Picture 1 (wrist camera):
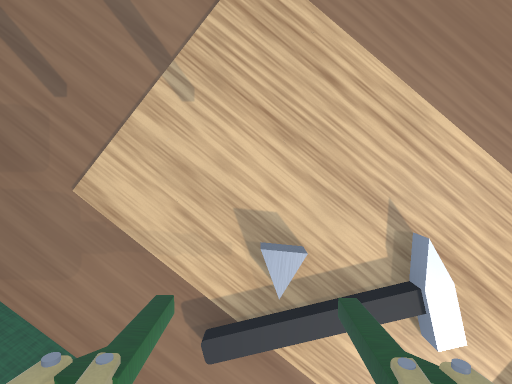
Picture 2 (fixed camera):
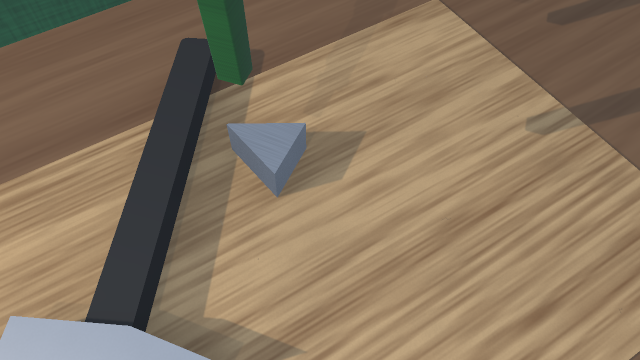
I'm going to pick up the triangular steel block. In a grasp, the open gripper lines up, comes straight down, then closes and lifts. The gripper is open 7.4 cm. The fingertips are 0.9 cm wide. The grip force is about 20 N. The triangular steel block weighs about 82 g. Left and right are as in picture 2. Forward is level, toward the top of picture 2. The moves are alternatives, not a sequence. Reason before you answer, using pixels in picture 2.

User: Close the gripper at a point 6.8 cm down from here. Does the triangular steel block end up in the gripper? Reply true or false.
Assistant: Open fingertips: [259, 179] and [315, 67]
Their height above the table: 1.6 cm
Way in: clear.
The fingers overlap it by 0.4 cm from their tips.
Width at the pads: 2.8 cm
Once gripped, the pads press on it head-on.
Weight: about 82 g
Center of mass: [270, 152], 0.4 cm horizontally from the middle of where it's gripped
The pads can hold that.
Answer: true

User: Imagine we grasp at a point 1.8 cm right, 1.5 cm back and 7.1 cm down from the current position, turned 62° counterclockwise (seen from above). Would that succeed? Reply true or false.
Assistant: Open fingertips: [277, 104] and [385, 198]
Their height above the table: 1.3 cm
Way in: clear.
The fingers overlap it by 0.6 cm from their tips.
They only catch its edge, so the first finger pushes it aside.
Answer: false
